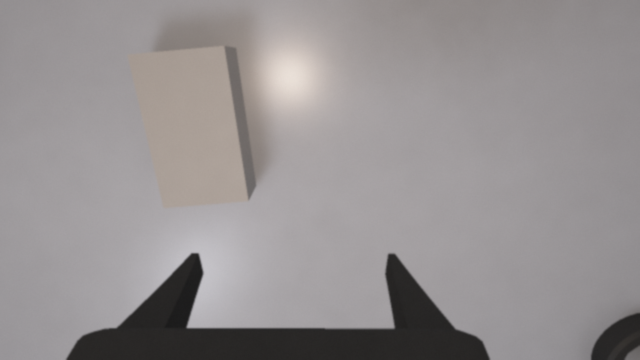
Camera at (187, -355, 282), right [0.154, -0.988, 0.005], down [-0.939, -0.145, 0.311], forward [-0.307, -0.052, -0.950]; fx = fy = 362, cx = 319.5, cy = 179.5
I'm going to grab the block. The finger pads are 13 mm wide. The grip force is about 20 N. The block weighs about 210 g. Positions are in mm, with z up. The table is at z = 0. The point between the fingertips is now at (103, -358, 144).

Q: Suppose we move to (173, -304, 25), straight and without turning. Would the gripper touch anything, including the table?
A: Yes

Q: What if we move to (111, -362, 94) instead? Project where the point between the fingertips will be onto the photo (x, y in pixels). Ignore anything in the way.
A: (308, 204)

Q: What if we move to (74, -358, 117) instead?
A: (290, 283)

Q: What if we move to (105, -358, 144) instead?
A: (294, 259)

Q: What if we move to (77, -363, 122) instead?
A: (300, 285)
